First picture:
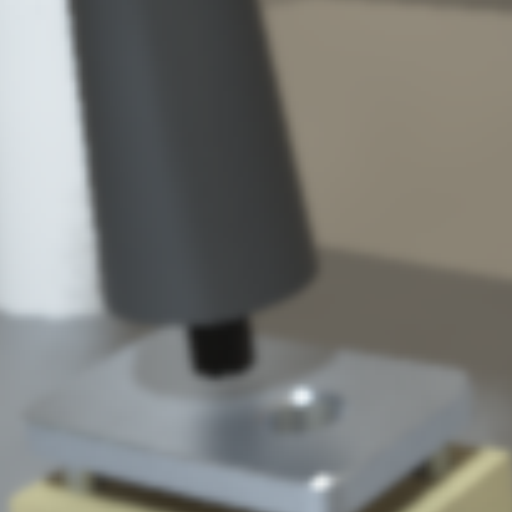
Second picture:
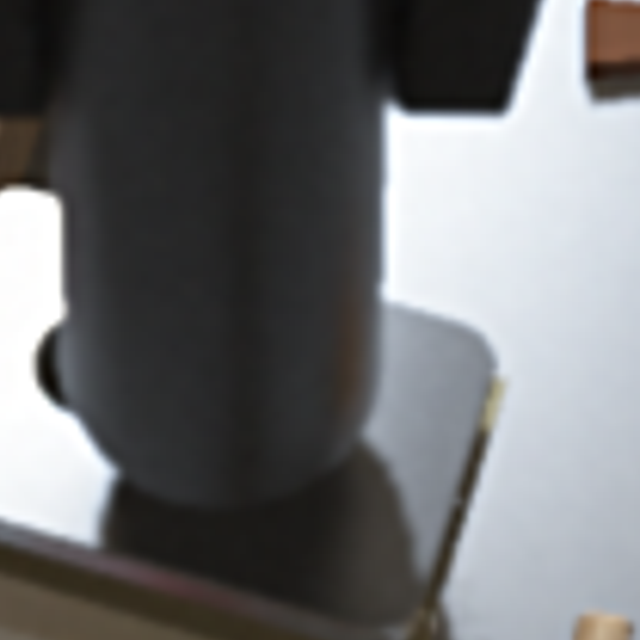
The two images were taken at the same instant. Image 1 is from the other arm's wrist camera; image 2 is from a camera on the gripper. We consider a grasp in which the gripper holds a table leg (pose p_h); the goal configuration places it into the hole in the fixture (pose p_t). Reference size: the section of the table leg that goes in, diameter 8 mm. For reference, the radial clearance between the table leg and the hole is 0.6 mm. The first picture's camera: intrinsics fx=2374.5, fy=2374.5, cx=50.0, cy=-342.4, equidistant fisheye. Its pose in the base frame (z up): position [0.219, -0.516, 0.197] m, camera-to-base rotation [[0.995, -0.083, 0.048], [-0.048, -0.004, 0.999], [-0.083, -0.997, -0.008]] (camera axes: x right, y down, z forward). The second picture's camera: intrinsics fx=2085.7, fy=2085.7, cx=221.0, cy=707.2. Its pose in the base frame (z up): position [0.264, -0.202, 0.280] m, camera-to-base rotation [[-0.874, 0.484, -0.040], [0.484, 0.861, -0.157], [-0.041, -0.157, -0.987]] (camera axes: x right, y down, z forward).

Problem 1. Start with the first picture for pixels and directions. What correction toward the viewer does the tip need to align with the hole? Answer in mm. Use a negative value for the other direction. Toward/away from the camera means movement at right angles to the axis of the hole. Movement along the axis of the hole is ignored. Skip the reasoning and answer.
10.1
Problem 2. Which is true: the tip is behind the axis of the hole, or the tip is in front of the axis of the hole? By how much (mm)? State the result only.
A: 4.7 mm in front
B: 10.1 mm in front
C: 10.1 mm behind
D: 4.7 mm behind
C
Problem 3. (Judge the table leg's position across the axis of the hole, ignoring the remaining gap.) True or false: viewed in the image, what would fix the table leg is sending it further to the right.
True
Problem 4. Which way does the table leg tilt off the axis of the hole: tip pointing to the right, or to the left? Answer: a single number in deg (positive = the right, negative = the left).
0
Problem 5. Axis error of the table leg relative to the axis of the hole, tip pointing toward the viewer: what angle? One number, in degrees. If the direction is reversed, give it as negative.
0
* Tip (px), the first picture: (224, 366)
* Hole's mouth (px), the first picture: (302, 412)
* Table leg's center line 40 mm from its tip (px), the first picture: (169, 43)
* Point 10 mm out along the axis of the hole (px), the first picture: (289, 333)
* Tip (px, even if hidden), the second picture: (221, 413)
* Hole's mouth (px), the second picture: (89, 364)
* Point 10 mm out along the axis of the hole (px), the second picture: (81, 310)
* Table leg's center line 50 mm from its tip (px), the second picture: (221, 73)
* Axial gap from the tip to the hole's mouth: 2.9 mm
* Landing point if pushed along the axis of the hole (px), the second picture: (221, 428)
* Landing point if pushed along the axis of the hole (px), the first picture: (228, 388)
